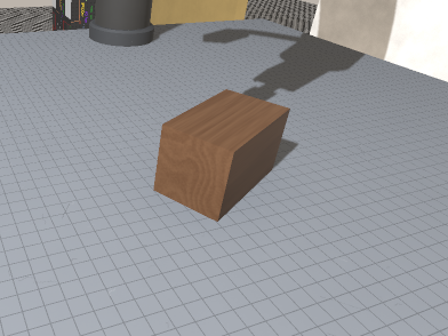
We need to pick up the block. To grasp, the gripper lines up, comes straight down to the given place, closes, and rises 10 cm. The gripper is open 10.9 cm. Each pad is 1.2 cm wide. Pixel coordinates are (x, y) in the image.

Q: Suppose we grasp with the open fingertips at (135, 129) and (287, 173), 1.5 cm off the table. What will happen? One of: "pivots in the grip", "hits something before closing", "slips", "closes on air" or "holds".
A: holds
